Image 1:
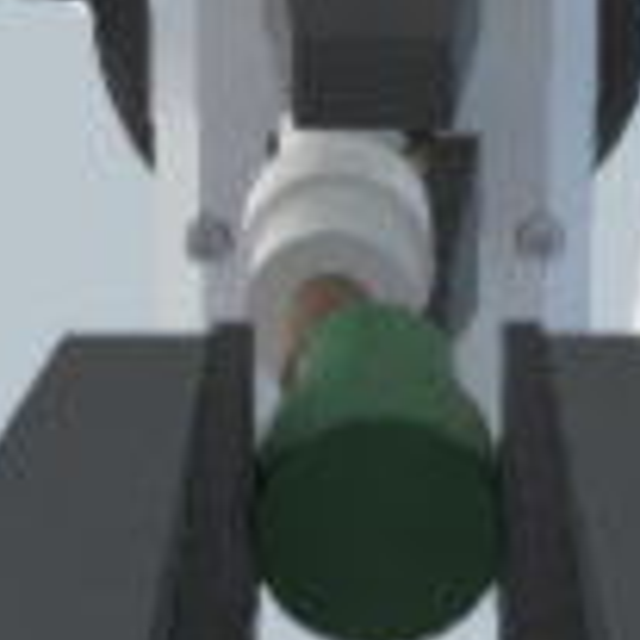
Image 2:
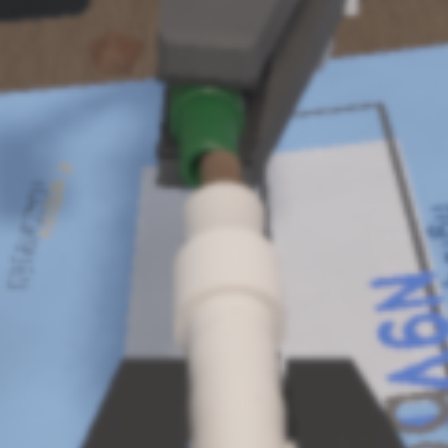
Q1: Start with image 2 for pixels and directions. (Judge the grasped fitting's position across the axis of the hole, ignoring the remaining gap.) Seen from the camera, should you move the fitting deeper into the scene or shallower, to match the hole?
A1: Deeper

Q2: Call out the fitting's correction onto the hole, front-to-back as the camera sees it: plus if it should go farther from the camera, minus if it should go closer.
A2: +2.7 mm

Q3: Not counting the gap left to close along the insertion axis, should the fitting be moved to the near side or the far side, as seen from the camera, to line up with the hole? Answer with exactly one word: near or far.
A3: far

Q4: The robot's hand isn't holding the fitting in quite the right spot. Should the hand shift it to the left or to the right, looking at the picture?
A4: It should shift it to the left.

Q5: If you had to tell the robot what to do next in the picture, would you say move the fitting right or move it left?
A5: I'd say move it left.
